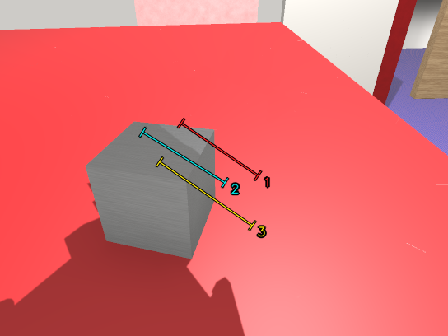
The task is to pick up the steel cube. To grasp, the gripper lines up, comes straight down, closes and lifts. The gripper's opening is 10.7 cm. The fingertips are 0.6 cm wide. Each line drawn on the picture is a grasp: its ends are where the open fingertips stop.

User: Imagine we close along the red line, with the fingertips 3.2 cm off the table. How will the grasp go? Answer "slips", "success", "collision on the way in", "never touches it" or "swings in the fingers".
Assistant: never touches it
